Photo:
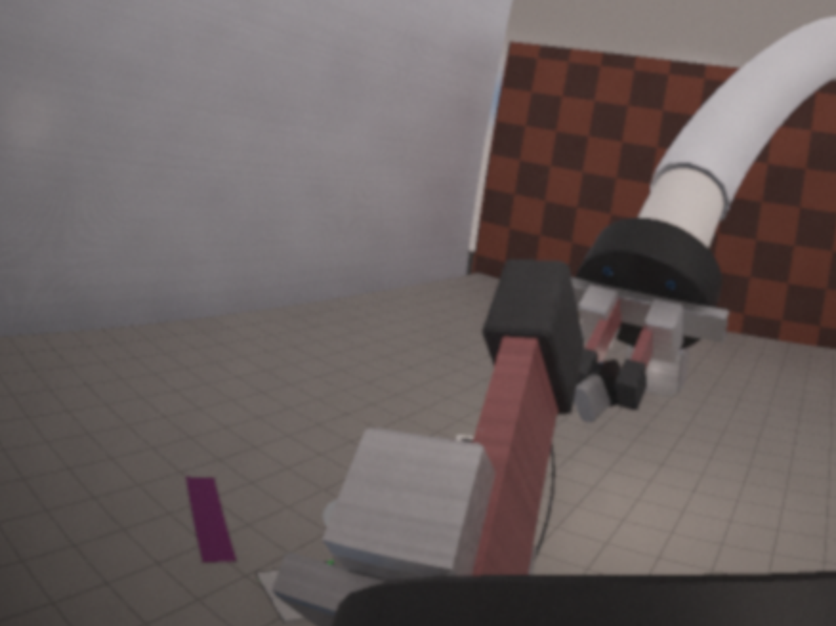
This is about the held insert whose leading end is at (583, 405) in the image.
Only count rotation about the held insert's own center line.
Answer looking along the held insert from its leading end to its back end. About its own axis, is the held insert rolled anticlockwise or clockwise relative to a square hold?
Anticlockwise

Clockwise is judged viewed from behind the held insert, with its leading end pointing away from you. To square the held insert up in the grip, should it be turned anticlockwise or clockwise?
Anticlockwise

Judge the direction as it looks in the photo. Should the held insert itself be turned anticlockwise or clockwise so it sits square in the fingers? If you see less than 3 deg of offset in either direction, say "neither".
Clockwise
